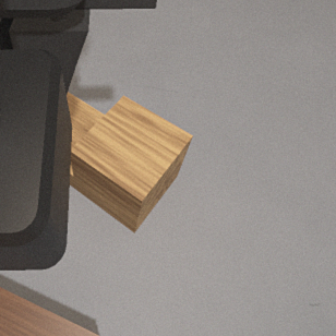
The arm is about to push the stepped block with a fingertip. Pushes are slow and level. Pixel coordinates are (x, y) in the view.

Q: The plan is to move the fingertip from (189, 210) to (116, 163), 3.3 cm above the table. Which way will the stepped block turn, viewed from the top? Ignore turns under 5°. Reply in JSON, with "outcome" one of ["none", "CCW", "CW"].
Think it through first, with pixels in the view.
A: In the view, it goes mostly left.
The center of mass is at (106, 153). Projected to the push's height, it's at (106, 136).
The push's line passes below the center of mass.
Pushing left, below the center of mass, turns it clockwise.
Answer: {"outcome": "CW"}
